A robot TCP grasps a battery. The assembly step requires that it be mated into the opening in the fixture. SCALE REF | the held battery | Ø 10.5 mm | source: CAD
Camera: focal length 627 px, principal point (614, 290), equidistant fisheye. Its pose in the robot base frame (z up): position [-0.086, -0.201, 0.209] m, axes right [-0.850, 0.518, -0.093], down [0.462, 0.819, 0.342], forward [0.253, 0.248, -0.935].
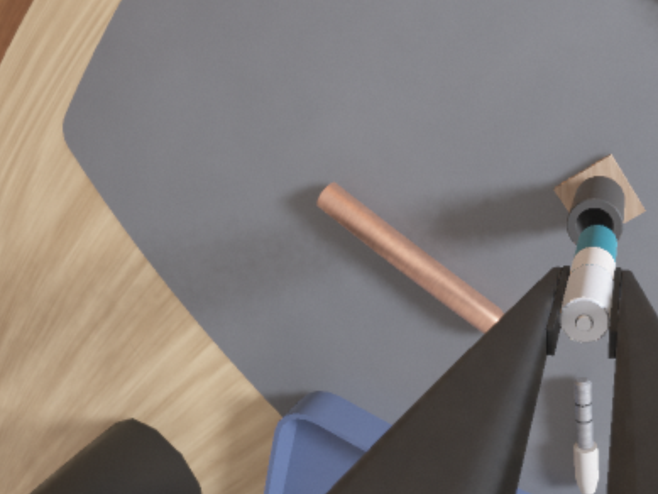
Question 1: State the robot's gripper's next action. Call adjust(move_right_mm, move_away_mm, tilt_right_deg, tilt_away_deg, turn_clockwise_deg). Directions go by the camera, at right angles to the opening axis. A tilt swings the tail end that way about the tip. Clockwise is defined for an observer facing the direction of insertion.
adjust(-1.7, 3.3, 0, 0, 0)
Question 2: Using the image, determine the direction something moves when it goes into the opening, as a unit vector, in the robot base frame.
[0.00, -0.11, -0.99]
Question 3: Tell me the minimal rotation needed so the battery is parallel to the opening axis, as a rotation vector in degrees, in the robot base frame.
[0, 0, 0]
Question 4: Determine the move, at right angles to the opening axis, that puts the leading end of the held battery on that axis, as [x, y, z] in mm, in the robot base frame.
[3.4, 1.3, -0.1]
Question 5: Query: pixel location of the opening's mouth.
(594, 226)
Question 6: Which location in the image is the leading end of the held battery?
(597, 243)
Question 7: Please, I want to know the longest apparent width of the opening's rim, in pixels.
39 px
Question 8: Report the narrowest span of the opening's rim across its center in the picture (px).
36 px
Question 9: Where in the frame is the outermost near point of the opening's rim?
(597, 208)
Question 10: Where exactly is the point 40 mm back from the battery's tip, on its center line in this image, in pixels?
(585, 312)
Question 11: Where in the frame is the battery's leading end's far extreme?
(594, 260)
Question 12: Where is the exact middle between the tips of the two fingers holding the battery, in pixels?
(592, 277)
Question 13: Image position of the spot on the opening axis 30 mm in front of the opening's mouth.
(587, 265)
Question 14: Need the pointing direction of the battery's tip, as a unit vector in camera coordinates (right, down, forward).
[0.04, -0.43, 0.90]
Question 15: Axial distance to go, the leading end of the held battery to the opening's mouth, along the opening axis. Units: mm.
21.9 mm
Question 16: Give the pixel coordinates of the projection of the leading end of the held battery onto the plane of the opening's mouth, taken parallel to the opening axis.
(602, 216)
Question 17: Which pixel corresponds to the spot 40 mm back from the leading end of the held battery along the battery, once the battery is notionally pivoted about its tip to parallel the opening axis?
(585, 312)
